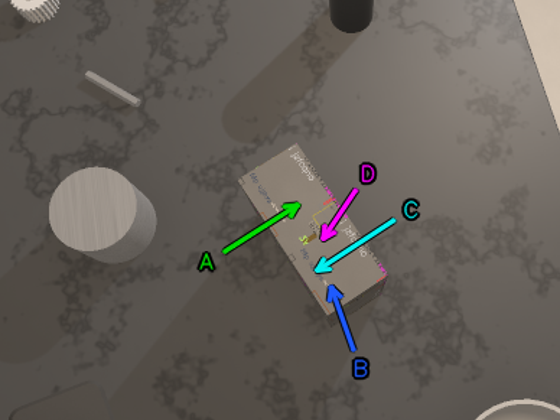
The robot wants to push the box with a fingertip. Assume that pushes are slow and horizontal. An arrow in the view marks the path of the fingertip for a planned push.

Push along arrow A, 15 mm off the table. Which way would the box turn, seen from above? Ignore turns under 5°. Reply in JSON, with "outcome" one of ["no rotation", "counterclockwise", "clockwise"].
{"outcome": "clockwise"}

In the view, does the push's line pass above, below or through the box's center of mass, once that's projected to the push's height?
Above it

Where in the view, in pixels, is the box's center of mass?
[315, 241]

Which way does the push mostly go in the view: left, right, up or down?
right

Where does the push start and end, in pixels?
From [224, 251] to [297, 205]
